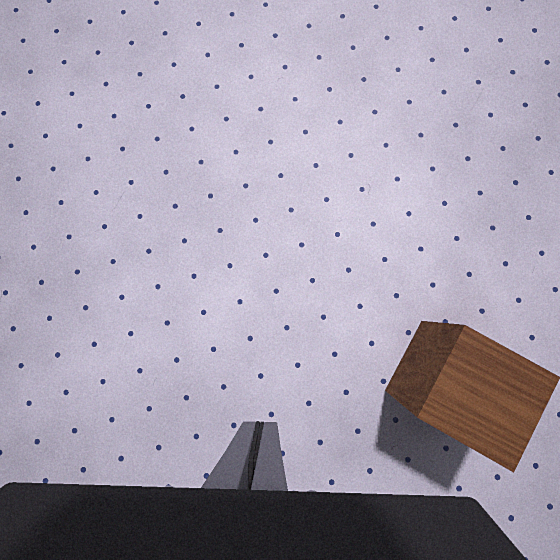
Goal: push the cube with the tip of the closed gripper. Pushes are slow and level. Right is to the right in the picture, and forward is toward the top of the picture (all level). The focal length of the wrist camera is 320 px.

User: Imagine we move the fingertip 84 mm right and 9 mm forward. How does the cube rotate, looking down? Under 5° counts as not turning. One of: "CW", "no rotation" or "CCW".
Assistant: CCW
